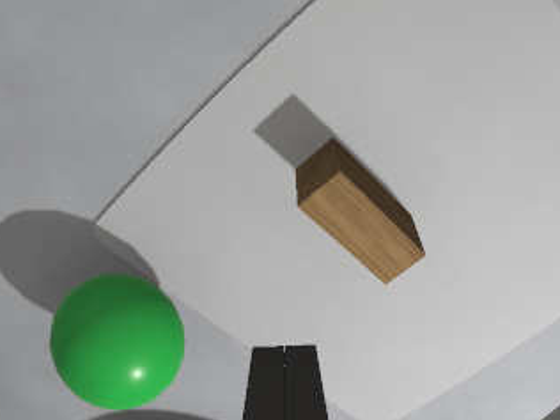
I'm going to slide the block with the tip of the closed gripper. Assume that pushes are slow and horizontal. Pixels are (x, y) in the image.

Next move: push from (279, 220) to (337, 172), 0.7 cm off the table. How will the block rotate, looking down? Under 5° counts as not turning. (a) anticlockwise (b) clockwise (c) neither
b
